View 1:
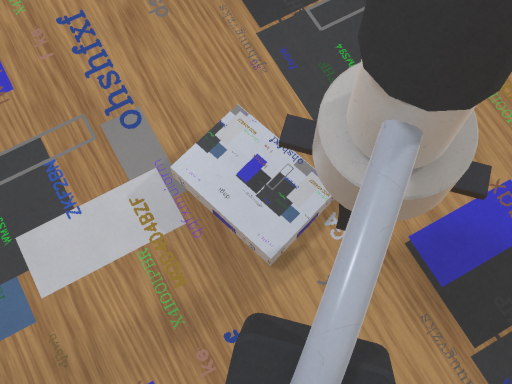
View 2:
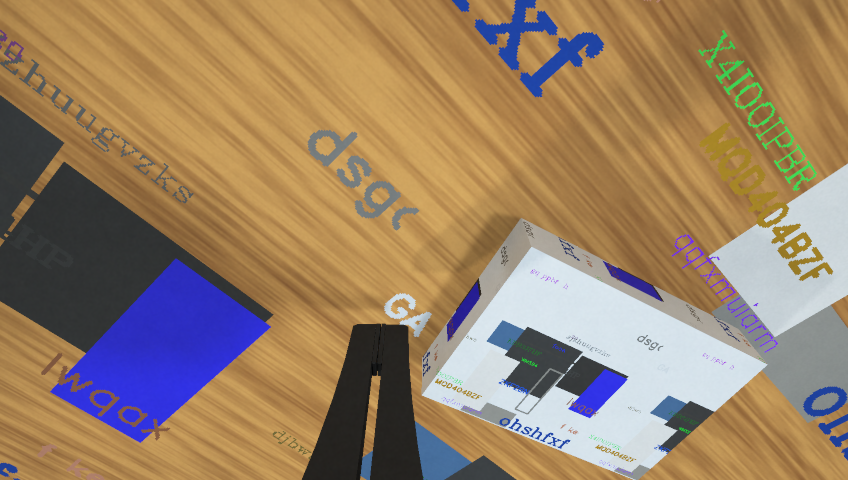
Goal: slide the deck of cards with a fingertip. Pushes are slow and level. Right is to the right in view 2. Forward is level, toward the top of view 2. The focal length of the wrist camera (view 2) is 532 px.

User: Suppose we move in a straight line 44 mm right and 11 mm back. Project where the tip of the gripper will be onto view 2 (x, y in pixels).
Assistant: (528, 357)

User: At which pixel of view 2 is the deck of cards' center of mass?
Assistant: (584, 361)

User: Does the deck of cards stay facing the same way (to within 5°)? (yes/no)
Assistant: yes

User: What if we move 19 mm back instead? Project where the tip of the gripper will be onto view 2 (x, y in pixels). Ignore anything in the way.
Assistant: (383, 376)
